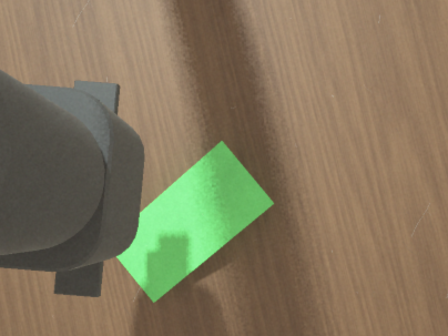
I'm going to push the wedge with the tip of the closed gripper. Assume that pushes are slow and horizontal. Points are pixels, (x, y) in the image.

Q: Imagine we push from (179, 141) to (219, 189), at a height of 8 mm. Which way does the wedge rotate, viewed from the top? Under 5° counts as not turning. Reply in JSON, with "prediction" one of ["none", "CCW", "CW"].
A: {"prediction": "CW"}
